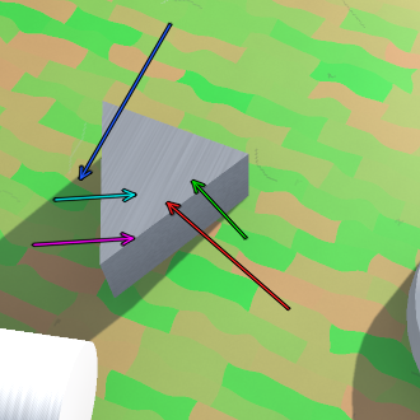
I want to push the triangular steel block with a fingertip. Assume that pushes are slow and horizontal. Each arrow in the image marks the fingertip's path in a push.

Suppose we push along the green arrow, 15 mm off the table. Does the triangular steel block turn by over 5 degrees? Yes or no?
Yes
